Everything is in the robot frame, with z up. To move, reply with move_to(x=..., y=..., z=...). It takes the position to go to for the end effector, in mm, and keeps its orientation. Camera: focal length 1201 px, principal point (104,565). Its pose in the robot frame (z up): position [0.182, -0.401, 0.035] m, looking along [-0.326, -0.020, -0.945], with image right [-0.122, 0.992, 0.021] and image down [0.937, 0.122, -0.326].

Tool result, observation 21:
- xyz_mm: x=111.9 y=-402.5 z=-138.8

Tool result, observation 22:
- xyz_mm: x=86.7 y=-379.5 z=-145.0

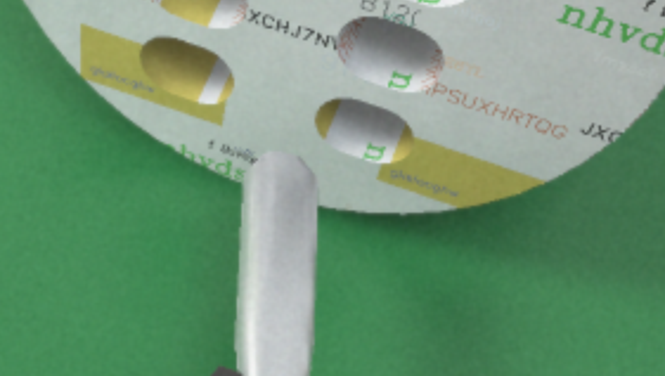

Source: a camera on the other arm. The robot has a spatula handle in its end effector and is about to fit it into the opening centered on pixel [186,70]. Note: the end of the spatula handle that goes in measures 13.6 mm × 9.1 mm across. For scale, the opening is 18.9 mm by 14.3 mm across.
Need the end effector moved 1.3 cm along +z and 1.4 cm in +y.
move_to(x=86.7, y=-365.5, z=-132.0)
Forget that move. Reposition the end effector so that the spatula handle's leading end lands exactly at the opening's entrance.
move_to(x=66.9, y=-398.5, z=-147.1)
